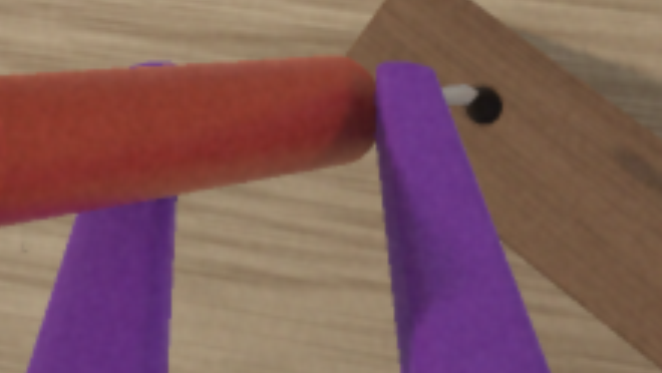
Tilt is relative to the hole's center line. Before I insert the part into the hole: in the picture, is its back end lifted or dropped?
Dropped
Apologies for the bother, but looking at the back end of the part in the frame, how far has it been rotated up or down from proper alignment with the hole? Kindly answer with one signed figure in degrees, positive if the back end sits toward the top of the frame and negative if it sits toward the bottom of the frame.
-7°
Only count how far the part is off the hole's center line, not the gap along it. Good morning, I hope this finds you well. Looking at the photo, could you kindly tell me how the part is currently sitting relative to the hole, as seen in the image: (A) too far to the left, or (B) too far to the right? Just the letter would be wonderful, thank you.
B
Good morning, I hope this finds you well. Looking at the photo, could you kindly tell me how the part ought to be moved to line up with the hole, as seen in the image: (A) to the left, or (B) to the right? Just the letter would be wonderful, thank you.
A
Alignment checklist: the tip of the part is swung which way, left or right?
right
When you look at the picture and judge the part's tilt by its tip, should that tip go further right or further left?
The tip should go further left.
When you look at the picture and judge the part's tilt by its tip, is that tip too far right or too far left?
The tip is too far right.
